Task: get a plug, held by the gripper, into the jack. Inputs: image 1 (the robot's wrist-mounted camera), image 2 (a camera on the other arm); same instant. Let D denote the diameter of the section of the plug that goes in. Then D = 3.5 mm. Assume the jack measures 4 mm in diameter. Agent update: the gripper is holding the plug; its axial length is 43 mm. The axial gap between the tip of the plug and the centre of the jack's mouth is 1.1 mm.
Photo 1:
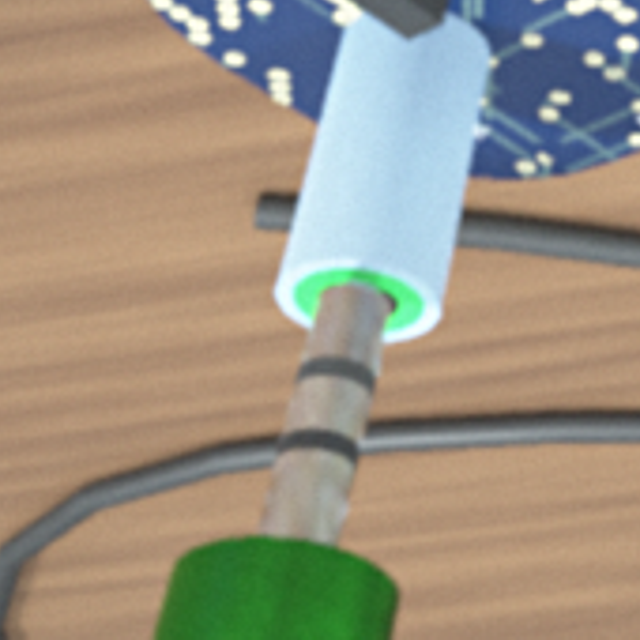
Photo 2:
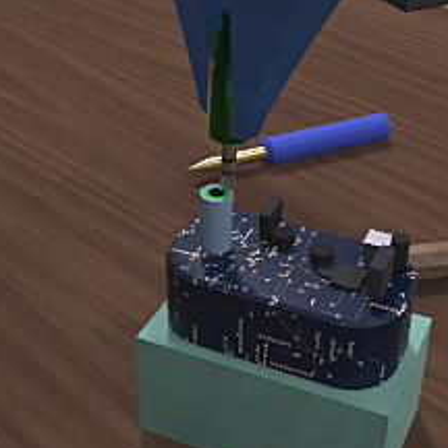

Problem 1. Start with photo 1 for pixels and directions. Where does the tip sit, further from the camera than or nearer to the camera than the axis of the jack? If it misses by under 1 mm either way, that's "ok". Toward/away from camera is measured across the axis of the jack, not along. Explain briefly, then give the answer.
Photo 1: tip at (357, 295), jack at (358, 301)
Photo 2: tip at (227, 187), jack at (216, 192)
Let g be the gap along the axis, d the offset away from photo 1's camera, and s the offset to the right in photo 1
s ≈ -0.1 mm
In photo 1 it looks -0.3 mm out along the axis: 0.88 g + 0.47 d = -0.3
In photo 2 it looks 2.5 mm across the axis (right is positive): -0.98 d + 0.2 s = 2.5
Solving: g = 1.0 mm, d = -2.6 mm
Answer: nearer
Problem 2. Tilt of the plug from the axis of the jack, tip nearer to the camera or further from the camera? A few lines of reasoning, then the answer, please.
If it were straight, the plug would be seen about 62° from end-on
It's seen about 60° from end-on
Its back end leans 62 - 60 = 2° nearer to the camera, so its tip points further from the camera
Answer: further
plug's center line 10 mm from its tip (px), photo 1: (308, 497)
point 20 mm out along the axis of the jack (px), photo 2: (216, 117)
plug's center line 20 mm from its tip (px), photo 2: (231, 111)
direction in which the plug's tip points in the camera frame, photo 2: [-0.06, 0.84, 0.53]
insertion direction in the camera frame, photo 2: [-0.02, 0.84, 0.55]
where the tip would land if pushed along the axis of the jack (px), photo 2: (227, 191)
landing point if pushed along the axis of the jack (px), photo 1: (361, 275)
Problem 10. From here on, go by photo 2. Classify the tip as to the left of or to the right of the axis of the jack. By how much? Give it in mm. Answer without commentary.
right, 2.5 mm
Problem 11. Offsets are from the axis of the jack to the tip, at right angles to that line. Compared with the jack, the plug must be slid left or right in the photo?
Left
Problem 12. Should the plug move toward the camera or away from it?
toward
